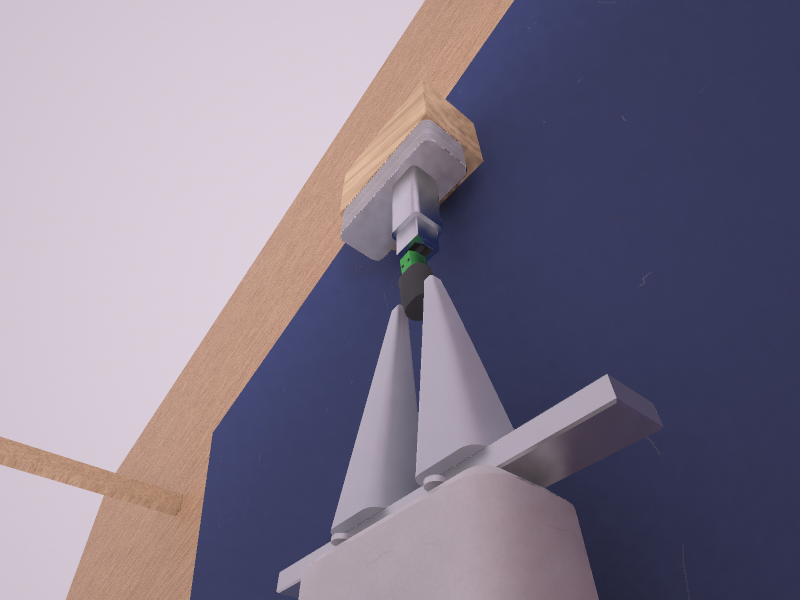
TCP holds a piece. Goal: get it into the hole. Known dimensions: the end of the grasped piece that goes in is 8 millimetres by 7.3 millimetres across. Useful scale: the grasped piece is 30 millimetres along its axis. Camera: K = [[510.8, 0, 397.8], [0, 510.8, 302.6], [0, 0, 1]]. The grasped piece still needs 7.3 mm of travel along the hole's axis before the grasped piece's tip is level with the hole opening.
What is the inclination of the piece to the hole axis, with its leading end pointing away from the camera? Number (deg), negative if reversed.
6.2

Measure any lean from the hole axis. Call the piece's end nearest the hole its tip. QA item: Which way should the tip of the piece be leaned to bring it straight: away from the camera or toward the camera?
The tip should be leaned 6.2° toward the camera.

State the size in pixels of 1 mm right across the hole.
2.5

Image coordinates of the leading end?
[411, 259]

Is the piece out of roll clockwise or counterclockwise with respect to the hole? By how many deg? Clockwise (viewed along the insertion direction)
counterclockwise, 1.0 deg

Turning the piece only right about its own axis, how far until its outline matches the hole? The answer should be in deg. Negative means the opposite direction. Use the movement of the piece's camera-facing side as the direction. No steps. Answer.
1.0

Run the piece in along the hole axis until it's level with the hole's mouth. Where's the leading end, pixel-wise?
[411, 248]

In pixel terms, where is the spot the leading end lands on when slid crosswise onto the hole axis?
[418, 263]

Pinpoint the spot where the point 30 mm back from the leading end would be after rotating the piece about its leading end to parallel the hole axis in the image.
[413, 314]

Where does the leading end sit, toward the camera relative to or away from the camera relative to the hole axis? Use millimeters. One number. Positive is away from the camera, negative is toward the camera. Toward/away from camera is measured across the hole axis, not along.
-2.0

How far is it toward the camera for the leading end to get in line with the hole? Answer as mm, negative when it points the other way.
-2.0

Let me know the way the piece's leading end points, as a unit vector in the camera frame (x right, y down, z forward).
[-0.09, -0.59, 0.80]

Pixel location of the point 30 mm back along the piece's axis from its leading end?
[421, 306]

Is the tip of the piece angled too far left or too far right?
Too far left

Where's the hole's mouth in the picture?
[417, 252]
